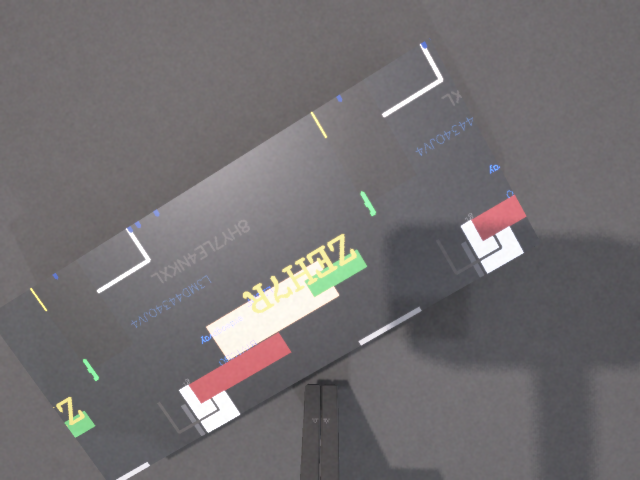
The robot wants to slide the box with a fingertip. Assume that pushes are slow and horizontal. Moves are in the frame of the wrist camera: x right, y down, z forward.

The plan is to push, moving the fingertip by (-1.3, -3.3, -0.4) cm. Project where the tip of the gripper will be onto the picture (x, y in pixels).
(277, 290)

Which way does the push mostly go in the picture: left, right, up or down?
up

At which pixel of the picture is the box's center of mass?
(264, 271)

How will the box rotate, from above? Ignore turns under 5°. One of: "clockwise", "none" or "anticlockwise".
none
